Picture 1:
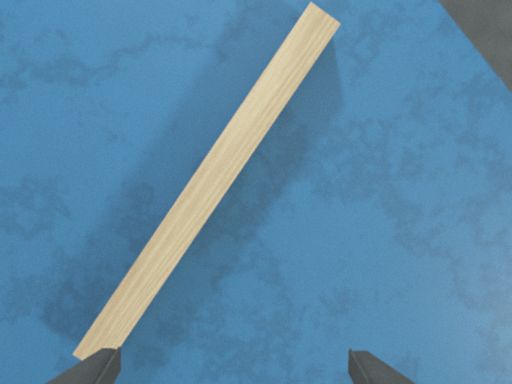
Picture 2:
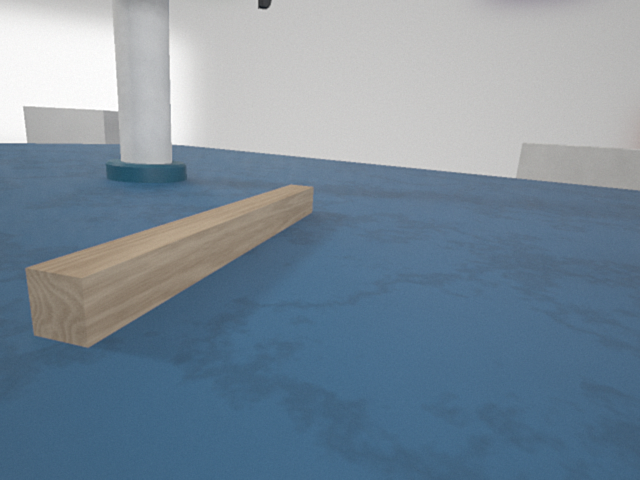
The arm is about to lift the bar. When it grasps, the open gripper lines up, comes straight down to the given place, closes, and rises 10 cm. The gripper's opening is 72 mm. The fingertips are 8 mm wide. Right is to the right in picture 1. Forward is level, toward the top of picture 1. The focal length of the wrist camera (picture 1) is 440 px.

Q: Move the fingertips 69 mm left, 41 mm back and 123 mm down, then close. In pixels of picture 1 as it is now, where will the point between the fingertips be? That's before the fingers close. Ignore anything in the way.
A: (122, 329)

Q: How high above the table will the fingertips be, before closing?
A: 15 mm

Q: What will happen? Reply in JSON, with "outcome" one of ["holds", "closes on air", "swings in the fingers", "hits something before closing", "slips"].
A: {"outcome": "swings in the fingers"}

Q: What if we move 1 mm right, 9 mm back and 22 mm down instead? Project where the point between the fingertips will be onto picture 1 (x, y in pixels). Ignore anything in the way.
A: (238, 354)

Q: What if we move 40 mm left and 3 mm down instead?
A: (111, 356)

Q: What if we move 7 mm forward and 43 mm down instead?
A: (236, 293)

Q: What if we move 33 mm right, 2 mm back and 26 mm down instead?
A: (323, 330)
